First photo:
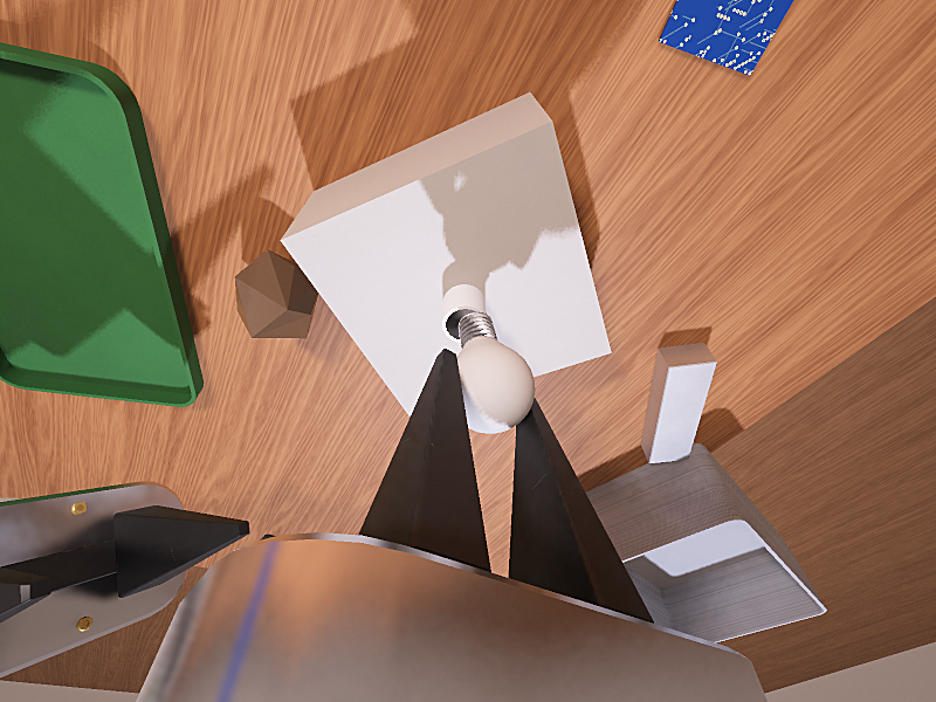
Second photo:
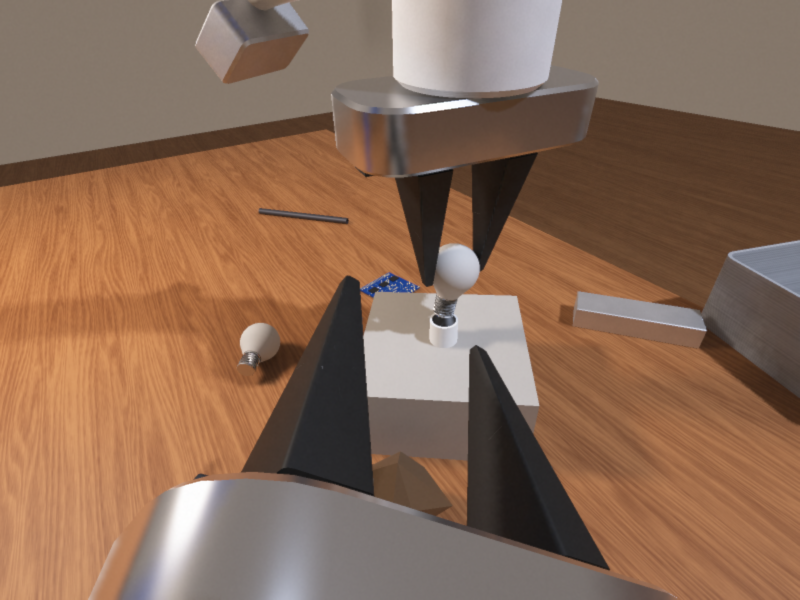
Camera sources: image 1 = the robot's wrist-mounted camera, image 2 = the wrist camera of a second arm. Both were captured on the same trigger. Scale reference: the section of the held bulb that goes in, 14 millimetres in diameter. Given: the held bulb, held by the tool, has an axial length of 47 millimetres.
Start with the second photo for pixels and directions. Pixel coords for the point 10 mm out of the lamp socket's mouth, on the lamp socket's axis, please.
[444, 306]

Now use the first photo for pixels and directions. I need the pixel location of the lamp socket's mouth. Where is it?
[465, 325]

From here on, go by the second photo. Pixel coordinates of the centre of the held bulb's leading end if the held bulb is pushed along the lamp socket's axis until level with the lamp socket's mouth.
[443, 315]

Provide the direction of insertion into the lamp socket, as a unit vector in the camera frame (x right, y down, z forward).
[0.03, 0.82, 0.57]

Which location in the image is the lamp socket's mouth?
[443, 319]

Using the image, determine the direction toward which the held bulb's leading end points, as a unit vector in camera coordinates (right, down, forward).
[-0.14, 0.83, 0.53]

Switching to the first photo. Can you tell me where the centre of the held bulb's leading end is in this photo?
[475, 324]

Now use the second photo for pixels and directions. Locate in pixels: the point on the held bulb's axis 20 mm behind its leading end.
[449, 285]

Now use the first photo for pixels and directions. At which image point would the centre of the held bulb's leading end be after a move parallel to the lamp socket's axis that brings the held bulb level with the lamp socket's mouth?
[474, 320]

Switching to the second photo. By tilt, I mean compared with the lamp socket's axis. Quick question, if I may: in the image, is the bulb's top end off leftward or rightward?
It is off 10° rightward.

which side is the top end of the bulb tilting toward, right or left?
right

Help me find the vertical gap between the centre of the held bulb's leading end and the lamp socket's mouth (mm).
2.5

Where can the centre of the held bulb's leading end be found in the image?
[443, 312]

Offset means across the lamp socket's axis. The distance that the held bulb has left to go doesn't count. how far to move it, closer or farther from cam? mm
closer, 4.4 mm

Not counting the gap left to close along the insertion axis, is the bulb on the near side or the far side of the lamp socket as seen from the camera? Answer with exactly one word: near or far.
far

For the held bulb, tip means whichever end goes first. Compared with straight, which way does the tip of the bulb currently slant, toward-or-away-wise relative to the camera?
Toward the camera

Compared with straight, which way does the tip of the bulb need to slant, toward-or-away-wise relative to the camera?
Away from the camera

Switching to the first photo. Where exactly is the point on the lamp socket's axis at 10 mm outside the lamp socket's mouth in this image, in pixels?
[465, 340]

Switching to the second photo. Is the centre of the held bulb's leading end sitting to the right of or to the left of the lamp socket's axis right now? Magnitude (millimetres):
0.5 mm left

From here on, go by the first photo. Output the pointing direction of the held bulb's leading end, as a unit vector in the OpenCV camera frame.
[-0.15, -0.73, 0.66]

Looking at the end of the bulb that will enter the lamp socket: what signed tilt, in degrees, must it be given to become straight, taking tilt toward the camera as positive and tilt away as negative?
-8°

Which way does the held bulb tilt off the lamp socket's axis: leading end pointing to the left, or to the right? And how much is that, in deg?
6° left

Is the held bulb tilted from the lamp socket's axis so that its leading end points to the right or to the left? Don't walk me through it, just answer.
left
